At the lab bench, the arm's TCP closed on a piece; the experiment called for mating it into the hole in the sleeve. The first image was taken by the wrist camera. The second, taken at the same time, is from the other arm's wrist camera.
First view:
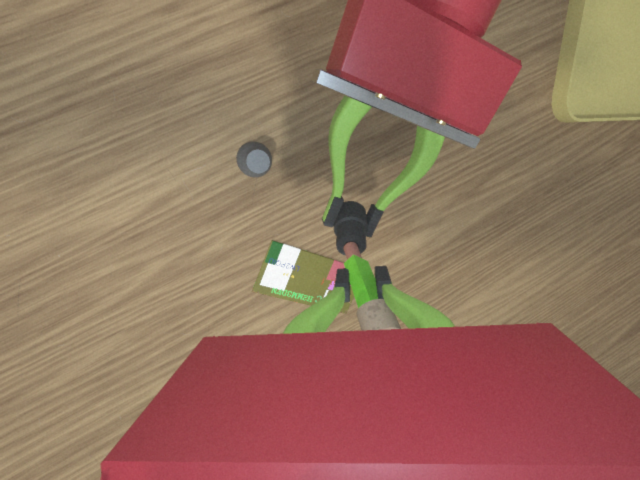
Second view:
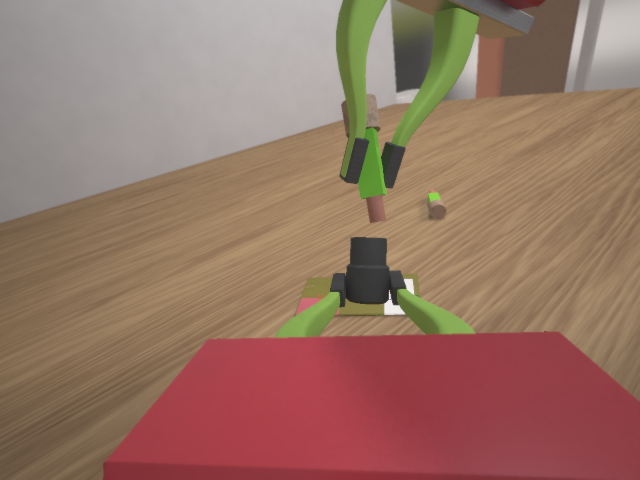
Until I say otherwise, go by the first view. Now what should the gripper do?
Swing the piece's rear end 13 degrees to the left, pivoting on its leading end. Shift the piece 1 mm to the right and 7 mm away from the viewer. Then slide it straight in.
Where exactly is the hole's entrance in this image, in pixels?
[351, 246]
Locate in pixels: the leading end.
[350, 246]
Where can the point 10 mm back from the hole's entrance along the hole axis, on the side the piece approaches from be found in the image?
[352, 259]
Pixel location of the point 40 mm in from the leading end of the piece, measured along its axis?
[374, 311]
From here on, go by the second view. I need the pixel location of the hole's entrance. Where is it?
[368, 238]
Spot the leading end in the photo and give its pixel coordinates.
[377, 221]
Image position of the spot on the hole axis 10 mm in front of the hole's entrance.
[369, 216]
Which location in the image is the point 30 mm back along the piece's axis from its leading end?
[366, 153]
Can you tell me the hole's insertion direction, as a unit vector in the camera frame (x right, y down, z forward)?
[-0.03, 1.00, -0.03]
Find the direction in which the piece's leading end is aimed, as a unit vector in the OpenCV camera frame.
[0.17, 0.98, 0.06]
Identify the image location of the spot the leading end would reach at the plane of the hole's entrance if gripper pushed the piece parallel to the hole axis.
[377, 237]
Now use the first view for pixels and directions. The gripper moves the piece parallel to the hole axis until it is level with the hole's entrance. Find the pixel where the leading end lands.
[349, 237]
